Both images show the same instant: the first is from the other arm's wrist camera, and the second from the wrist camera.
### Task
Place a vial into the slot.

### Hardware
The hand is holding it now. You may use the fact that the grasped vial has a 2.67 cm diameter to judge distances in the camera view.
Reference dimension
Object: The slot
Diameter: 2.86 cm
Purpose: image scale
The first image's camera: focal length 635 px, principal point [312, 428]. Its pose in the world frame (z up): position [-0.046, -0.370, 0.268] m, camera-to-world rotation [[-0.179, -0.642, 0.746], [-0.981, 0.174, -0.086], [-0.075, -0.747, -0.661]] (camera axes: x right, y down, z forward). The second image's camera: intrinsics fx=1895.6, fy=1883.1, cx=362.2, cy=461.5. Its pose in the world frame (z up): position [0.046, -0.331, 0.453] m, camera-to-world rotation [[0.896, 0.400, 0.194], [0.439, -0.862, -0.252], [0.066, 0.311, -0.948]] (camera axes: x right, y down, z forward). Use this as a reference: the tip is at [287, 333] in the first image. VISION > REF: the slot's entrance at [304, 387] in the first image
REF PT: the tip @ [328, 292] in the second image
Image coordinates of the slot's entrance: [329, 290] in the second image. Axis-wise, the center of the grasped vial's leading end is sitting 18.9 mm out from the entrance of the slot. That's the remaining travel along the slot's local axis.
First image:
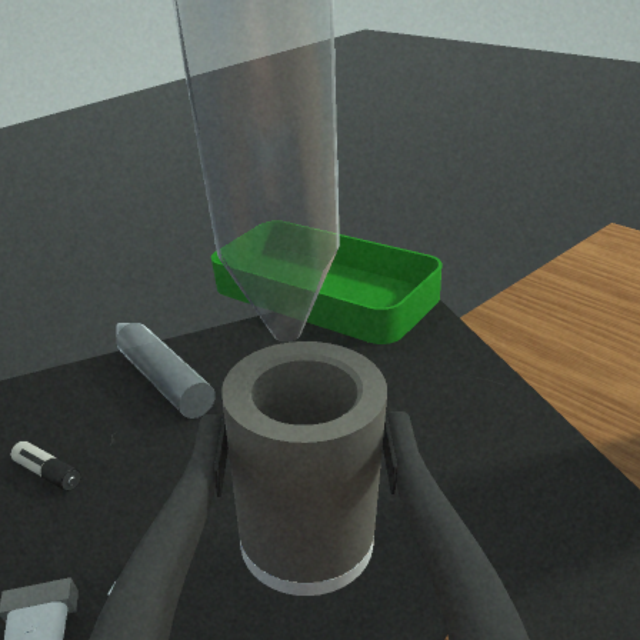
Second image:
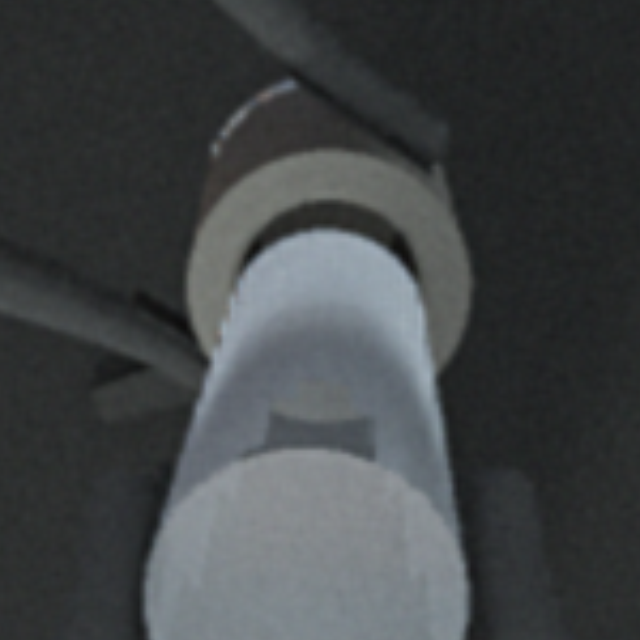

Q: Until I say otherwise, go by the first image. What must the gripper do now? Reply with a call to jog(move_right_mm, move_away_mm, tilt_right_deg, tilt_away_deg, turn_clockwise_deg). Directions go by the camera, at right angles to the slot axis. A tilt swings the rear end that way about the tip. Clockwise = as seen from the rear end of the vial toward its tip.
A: jog(4.1, 3.2, 3, 4, 0)
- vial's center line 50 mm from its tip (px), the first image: [265, 118]
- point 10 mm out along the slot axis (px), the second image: [330, 309]
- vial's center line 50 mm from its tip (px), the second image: [322, 377]
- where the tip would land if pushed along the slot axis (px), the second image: [327, 258]
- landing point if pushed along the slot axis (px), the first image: [289, 394]
